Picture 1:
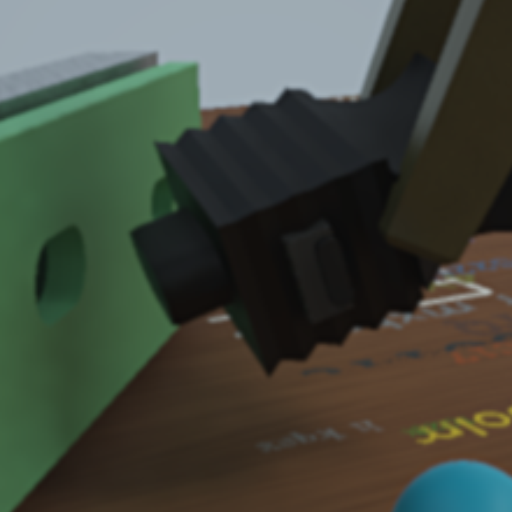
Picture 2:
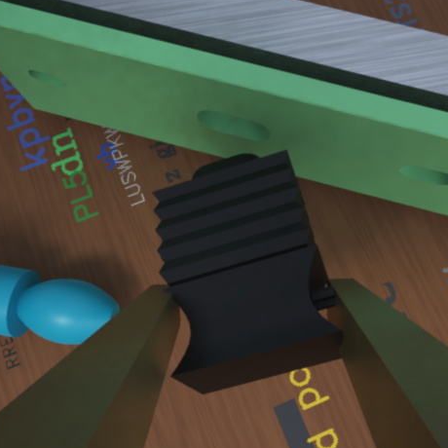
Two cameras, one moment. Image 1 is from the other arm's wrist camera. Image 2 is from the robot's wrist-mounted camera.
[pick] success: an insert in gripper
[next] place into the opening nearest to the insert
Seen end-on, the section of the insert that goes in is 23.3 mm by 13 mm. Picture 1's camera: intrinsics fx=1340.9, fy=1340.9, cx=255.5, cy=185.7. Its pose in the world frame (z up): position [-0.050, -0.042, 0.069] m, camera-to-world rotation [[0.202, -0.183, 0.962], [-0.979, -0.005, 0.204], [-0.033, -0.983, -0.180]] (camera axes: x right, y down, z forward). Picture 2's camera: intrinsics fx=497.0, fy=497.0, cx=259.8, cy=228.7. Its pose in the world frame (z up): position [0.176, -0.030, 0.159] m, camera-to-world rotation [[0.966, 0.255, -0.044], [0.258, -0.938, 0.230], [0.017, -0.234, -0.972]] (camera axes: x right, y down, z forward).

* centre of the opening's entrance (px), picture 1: (61, 273)
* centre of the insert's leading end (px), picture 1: (150, 278)
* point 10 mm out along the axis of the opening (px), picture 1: (119, 274)
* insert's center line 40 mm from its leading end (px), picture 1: (369, 185)
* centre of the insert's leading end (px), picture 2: (227, 171)
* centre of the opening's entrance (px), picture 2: (234, 126)
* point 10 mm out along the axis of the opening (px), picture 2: (225, 155)
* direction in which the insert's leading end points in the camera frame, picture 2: [-0.18, -0.83, 0.52]
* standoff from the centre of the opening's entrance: 15 mm
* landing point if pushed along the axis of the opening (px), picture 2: (240, 129)
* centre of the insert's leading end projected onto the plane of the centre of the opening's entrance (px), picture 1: (66, 276)
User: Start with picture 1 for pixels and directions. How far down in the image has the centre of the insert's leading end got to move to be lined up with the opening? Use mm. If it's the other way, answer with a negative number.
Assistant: 0
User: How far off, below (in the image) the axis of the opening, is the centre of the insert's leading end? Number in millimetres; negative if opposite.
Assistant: 0
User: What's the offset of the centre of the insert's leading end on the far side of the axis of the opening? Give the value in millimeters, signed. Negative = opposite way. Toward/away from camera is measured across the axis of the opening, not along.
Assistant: 2
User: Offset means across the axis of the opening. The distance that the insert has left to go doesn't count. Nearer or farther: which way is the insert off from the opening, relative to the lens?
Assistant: Farther
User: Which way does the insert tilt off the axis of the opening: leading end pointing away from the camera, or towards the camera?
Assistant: towards
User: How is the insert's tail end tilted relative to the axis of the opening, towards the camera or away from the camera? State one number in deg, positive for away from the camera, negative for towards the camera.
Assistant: 21
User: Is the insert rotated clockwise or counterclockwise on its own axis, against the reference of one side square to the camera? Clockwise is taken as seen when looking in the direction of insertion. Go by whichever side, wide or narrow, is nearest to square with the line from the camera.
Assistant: counterclockwise
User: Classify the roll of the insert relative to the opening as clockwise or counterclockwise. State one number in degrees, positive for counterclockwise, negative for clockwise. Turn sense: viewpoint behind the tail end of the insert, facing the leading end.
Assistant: 16
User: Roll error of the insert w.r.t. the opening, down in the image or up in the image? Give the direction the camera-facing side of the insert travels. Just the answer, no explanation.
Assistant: down
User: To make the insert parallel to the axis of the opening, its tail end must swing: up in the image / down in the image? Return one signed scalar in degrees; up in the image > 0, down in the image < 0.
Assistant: -24
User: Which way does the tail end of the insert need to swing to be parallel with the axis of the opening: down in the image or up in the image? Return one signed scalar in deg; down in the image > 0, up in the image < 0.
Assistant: 24
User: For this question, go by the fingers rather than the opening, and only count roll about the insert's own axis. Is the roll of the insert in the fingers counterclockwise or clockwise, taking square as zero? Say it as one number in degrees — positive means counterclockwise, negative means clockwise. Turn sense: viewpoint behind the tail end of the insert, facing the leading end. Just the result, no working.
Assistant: 15
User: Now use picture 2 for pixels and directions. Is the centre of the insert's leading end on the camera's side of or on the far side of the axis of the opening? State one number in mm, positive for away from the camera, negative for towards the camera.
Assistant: 1
